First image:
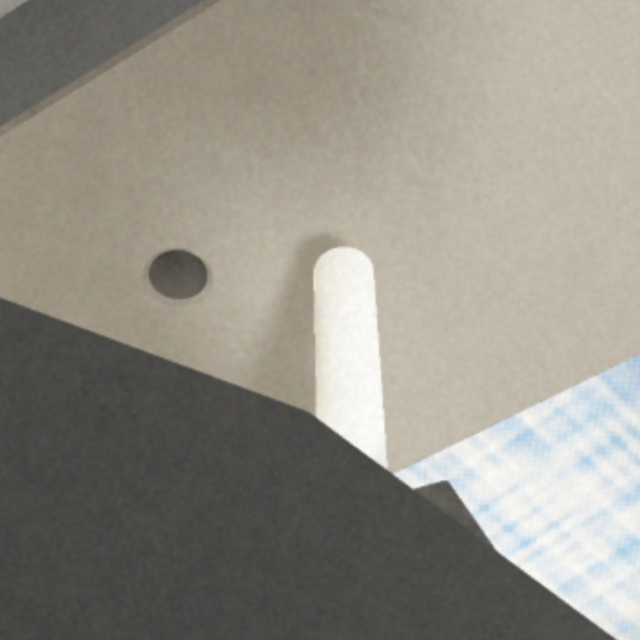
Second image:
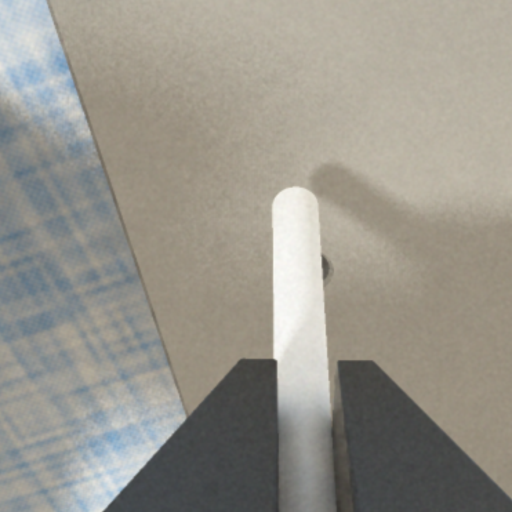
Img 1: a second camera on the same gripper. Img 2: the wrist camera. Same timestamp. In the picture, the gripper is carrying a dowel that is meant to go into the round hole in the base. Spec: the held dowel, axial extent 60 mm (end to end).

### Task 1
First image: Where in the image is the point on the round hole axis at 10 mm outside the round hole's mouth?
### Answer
(171, 342)
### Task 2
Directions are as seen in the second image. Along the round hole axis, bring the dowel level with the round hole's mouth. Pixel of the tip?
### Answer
(294, 155)
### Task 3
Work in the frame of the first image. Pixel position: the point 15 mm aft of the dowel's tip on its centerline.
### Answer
(348, 378)
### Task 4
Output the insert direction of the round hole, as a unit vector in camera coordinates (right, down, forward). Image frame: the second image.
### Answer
[0.01, -0.60, 0.80]
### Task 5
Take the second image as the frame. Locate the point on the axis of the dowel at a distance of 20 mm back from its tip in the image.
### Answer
(299, 316)
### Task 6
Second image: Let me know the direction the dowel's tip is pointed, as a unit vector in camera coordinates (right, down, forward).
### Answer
[0.00, -0.60, 0.80]
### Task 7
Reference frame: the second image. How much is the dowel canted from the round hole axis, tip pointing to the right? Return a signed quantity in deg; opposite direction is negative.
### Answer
0
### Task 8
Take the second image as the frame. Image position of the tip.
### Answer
(295, 204)
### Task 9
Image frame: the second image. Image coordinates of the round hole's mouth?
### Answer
(307, 271)
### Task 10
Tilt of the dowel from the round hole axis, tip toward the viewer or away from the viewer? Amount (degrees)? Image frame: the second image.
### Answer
0°
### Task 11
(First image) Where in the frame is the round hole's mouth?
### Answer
(177, 278)
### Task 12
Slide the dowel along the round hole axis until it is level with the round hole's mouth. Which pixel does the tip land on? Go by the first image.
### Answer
(341, 205)
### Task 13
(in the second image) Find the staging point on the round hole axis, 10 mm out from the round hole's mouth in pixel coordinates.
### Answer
(309, 321)
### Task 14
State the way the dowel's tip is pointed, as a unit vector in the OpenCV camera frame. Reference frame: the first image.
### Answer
[0.00, -0.61, 0.80]
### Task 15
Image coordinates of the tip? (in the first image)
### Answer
(343, 269)
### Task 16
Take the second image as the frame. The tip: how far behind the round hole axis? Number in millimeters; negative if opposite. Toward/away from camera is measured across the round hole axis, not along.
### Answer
-16
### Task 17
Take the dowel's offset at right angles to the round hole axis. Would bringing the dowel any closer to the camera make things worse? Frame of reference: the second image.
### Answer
Yes
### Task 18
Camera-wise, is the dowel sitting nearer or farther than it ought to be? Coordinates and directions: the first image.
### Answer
nearer
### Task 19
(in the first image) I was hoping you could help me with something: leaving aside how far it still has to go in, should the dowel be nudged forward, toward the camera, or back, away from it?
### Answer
back
